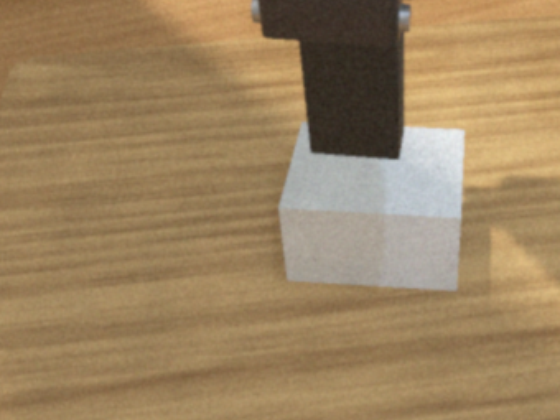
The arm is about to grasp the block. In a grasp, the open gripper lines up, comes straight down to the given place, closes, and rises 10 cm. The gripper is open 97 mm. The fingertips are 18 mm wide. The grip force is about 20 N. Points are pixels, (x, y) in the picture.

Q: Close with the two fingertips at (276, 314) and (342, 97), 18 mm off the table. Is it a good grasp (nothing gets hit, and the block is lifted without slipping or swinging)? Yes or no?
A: Yes
